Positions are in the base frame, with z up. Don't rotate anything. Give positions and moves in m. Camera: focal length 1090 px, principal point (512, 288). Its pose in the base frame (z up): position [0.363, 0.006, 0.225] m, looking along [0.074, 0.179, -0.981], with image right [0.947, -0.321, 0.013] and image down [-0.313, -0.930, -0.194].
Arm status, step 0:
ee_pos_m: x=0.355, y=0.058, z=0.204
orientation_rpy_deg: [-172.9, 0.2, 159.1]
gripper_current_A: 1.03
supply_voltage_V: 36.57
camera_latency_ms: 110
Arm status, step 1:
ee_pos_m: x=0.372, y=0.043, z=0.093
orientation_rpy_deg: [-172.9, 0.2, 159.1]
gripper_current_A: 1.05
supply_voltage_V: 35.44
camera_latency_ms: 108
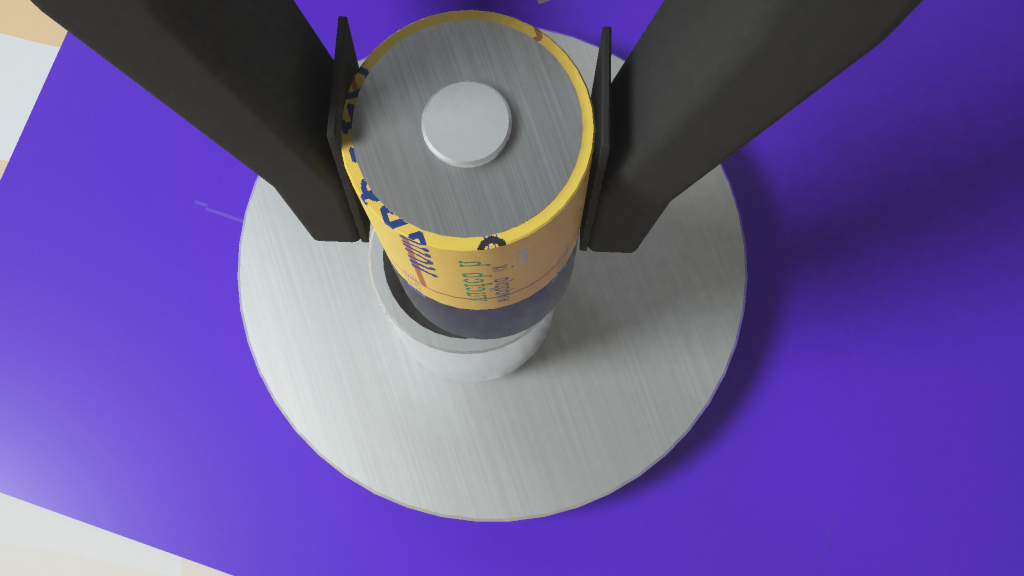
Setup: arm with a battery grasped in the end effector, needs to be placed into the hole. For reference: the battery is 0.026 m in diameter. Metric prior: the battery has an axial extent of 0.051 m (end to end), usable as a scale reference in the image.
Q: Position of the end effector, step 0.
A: x=0.355, y=0.058, z=0.204
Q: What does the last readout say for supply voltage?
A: 35.44 V
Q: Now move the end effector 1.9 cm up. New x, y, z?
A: x=0.372, y=0.043, z=0.112
